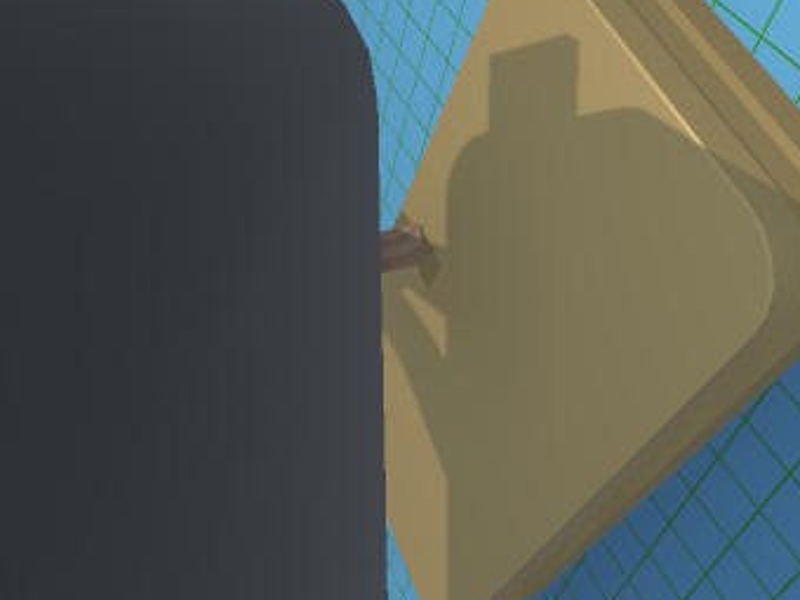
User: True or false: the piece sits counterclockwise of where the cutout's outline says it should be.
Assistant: False.
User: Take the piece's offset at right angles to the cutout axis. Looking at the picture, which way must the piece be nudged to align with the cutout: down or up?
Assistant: Down
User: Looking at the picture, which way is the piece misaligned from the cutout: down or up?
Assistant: Up
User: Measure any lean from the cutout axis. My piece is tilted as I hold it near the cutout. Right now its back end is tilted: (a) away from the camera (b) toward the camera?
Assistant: b
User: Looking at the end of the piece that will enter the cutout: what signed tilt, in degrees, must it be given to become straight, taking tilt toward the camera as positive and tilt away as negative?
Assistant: 15°
